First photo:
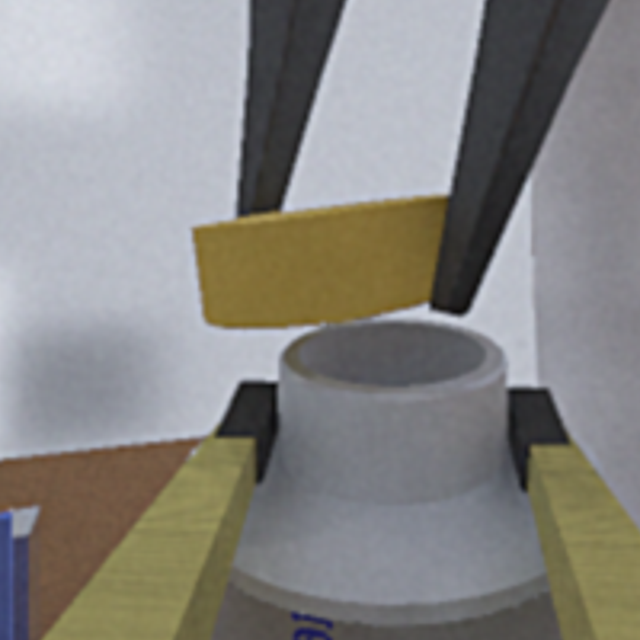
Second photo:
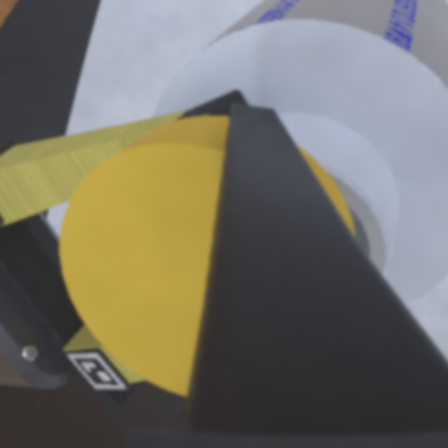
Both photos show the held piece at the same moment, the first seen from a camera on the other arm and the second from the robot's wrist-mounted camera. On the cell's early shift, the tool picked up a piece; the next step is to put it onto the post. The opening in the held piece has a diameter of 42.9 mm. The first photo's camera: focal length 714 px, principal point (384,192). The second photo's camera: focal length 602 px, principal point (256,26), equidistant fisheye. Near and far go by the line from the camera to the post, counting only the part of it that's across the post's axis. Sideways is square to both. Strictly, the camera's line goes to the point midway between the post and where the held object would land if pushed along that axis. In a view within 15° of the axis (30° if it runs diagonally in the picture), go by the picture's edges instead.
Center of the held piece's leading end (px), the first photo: (335,299)
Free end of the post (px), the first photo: (392,350)
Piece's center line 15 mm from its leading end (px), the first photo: (324,216)
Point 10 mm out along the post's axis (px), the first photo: (392,297)
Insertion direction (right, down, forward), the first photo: [0.00, 0.99, 0.12]
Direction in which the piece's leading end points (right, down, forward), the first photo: [0.13, 0.99, 0.01]
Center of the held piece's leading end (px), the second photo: (223,242)
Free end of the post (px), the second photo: (281,248)
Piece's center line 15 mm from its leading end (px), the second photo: (193,283)
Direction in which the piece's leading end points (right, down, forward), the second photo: [0.26, -0.11, 0.96]
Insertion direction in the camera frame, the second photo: [0.29, -0.26, 0.92]
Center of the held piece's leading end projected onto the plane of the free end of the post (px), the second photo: (241,211)
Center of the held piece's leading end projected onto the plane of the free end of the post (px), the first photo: (336,355)
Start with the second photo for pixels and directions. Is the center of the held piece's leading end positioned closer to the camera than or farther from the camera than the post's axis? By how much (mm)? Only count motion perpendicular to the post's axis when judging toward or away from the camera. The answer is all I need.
Closer, 3.9 mm
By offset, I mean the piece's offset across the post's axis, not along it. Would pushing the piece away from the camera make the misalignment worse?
No
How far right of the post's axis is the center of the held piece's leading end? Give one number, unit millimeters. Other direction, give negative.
-9.8
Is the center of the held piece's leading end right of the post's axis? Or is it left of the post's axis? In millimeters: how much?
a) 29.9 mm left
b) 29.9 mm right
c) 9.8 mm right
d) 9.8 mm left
d
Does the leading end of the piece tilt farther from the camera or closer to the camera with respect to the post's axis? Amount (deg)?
Farther, 9.2°
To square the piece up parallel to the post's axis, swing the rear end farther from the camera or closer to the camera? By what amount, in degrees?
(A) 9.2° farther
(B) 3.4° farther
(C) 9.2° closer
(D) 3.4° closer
A
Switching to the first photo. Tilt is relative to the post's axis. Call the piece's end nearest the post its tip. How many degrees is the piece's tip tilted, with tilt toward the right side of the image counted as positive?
6.9°
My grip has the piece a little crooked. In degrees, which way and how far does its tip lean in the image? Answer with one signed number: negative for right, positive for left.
-6.9°
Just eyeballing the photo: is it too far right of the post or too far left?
It's too far left.
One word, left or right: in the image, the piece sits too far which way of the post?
left
